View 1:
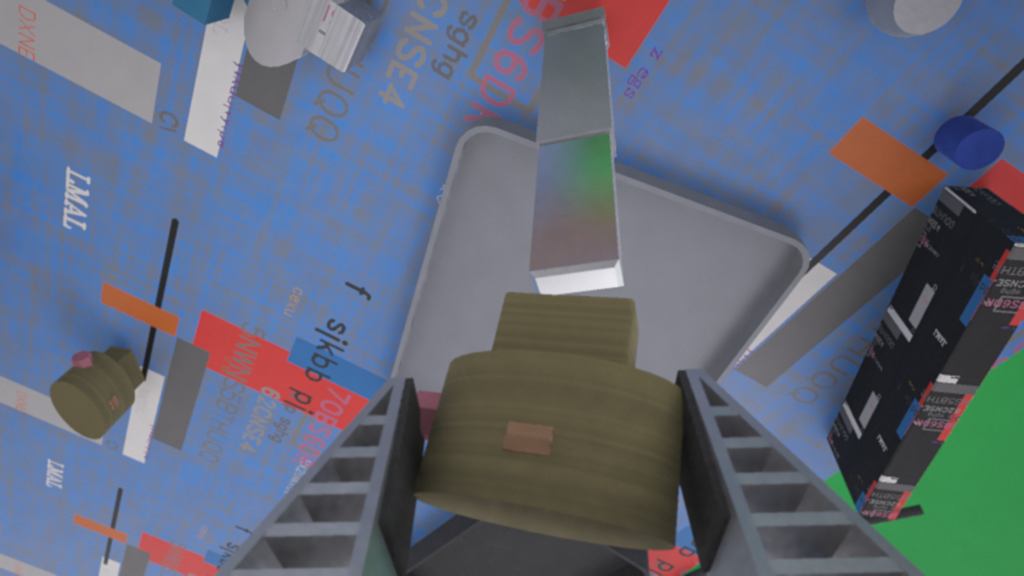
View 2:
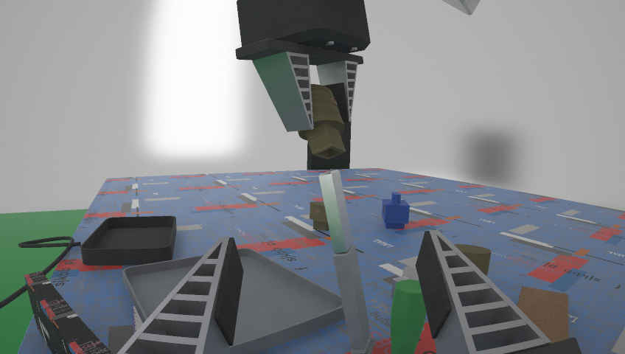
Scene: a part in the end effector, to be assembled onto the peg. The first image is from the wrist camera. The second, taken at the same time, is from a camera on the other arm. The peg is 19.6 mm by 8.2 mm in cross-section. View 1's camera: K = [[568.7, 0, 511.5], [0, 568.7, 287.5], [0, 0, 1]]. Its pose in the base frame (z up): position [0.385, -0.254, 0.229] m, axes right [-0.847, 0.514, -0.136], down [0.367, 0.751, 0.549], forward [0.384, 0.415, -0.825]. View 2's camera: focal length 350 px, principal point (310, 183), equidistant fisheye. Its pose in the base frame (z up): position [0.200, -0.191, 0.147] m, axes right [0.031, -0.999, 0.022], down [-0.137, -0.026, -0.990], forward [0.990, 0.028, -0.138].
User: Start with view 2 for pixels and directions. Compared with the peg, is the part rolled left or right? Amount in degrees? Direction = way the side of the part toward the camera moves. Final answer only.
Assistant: 2° left

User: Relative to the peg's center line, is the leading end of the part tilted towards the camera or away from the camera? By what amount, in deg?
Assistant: 14° towards

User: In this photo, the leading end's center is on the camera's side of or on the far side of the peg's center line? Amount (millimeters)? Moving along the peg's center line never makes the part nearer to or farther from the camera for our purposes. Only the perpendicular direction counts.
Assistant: 1 mm to the camera's side

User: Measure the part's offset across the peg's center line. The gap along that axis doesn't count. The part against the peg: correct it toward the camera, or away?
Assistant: away

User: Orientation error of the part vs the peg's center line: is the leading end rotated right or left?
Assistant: Right

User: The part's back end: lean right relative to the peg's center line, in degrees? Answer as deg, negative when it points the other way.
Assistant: -7

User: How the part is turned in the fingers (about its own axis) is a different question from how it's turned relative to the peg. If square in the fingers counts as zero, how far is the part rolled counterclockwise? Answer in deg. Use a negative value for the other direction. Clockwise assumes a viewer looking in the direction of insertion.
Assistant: 12

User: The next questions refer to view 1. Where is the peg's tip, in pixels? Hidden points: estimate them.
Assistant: (576, 282)

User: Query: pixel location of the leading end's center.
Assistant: (573, 312)

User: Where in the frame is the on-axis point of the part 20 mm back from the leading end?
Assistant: (556, 406)

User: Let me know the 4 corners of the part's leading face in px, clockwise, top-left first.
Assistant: (504, 290), (634, 297), (639, 333), (521, 324)

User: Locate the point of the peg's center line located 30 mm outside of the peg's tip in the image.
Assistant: (576, 400)

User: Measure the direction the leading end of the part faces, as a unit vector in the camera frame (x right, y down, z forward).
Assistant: [0.21, -0.85, 0.49]

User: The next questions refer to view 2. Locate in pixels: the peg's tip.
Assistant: (329, 171)

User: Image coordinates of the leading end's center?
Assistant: (330, 153)

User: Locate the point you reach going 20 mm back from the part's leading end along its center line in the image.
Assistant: (320, 124)

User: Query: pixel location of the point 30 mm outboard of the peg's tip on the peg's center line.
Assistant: (319, 124)

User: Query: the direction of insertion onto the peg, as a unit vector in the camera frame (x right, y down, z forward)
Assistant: [0.20, 0.98, 0.06]

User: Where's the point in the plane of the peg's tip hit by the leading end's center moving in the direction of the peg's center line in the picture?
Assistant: (333, 170)

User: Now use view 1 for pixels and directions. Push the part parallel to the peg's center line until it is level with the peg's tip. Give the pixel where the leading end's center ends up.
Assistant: (573, 273)

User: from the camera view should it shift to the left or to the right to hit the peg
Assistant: to the right

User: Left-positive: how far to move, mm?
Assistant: -1 mm

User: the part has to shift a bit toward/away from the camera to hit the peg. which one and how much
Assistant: away, 3 mm

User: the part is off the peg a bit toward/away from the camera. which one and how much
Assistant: toward, 3 mm
